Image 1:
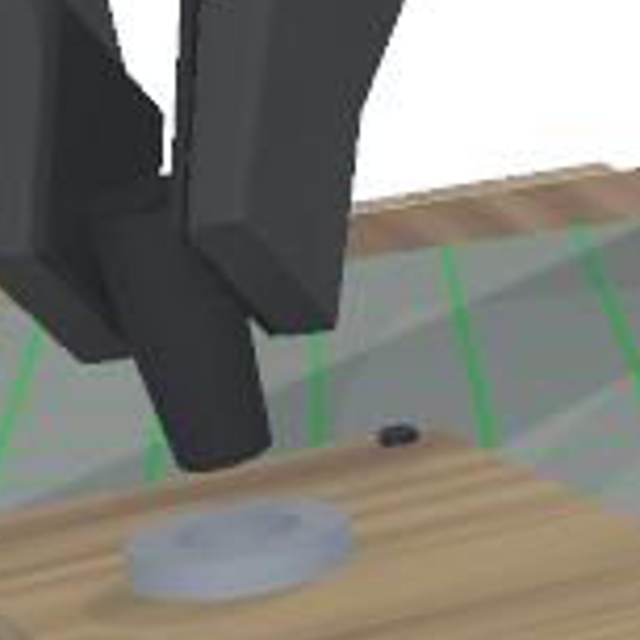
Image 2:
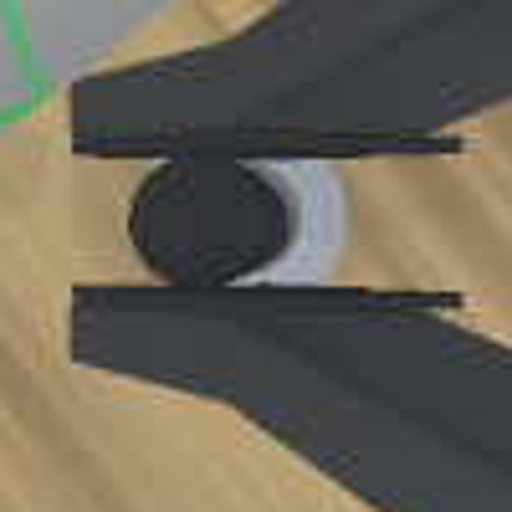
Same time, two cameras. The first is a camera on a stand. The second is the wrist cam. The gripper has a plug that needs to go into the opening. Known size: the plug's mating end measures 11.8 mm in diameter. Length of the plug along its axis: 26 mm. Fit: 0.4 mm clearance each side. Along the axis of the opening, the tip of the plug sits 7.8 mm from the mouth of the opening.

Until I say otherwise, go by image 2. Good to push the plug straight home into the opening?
Not yet. Tilt the plug's back end 9.0 degrees to the right and 3.6 degrees toward the bottom of the picture, pivoting on its leading end. Then slide it straight in.
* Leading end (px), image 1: (224, 452)
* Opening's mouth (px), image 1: (236, 530)
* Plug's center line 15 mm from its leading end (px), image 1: (181, 308)
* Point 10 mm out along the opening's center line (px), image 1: (219, 430)
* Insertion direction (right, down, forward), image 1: [0.12, 0.94, 0.32]
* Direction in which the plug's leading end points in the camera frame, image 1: [0.21, 0.87, 0.44]
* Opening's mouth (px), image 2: (240, 217)
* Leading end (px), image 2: (243, 221)
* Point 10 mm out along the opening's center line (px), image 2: (239, 223)
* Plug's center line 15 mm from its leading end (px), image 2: (217, 221)
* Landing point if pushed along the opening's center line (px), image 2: (244, 217)
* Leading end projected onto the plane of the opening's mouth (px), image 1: (237, 529)
